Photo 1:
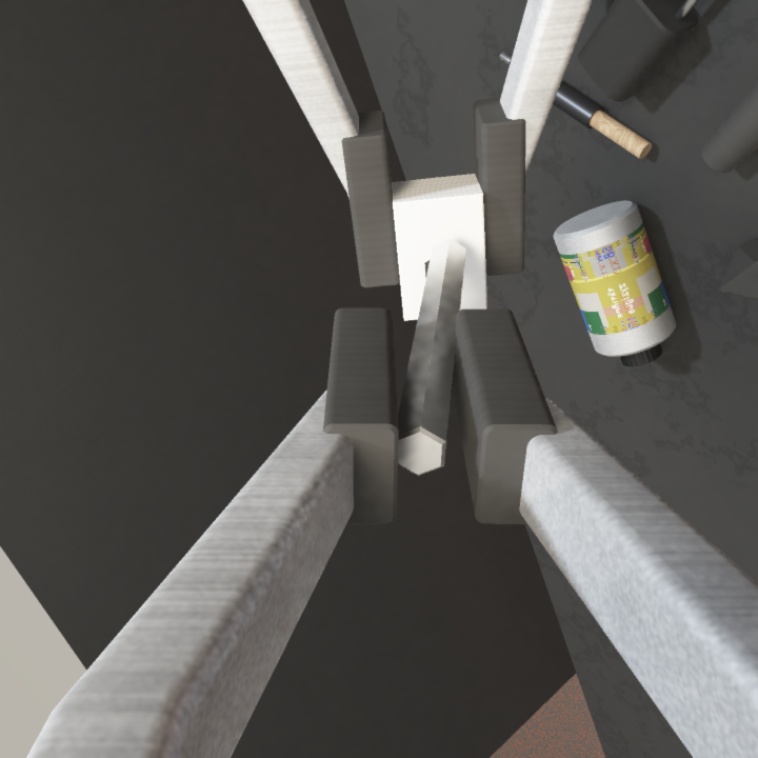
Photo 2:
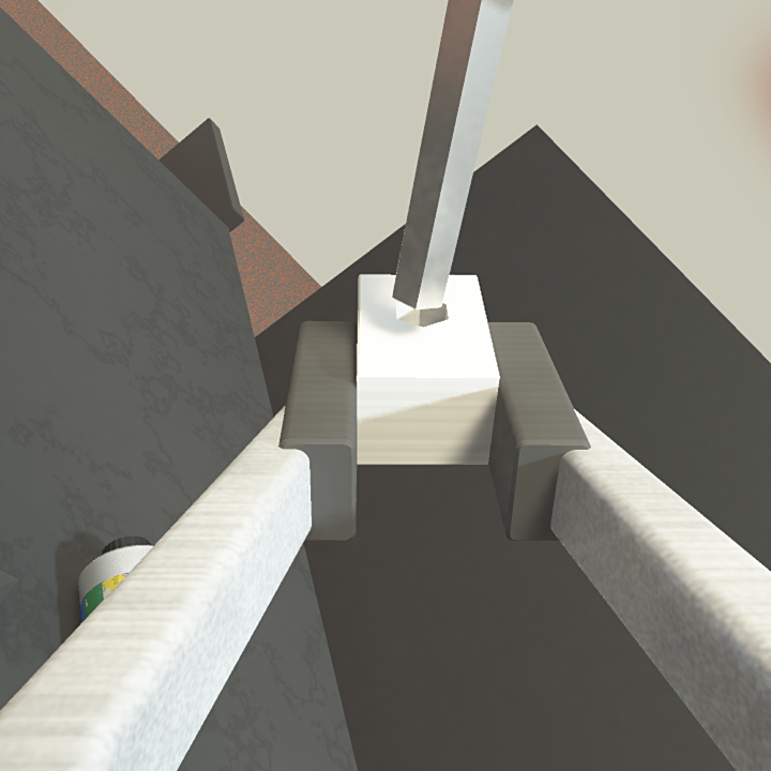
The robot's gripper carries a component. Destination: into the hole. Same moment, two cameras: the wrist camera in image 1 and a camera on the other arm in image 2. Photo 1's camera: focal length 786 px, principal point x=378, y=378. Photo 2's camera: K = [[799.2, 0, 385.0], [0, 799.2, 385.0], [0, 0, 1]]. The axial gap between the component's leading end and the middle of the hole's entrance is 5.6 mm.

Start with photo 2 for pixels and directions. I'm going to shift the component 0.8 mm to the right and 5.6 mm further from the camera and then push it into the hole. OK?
No. Swing the component's rear end 8° to the left, pivoting on its tip. Roll it 7° anticlockwise, as seen from its rear end. Then make that move, and guide it straight in.

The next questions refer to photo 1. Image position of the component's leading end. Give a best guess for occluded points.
x=448, y=255

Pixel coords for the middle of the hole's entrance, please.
x=442, y=270

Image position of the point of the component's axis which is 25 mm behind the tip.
x=441, y=305

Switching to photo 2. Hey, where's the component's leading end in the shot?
x=417, y=297

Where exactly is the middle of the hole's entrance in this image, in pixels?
x=422, y=311

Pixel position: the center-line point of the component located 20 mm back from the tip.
x=446, y=160

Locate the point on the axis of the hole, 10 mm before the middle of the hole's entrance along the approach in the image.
x=425, y=251

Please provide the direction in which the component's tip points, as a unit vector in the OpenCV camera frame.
[-0.16, 0.79, 0.59]

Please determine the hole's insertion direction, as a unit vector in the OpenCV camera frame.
[-0.02, 0.80, 0.60]

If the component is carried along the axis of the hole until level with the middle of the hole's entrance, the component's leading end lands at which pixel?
x=415, y=331

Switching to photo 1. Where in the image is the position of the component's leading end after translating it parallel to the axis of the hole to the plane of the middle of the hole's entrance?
x=446, y=246

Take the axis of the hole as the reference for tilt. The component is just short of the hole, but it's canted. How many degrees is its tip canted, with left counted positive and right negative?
-8°

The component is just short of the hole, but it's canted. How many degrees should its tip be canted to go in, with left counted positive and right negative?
+8°

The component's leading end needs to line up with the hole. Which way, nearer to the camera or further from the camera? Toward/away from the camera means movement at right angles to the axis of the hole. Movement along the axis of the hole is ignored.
Further
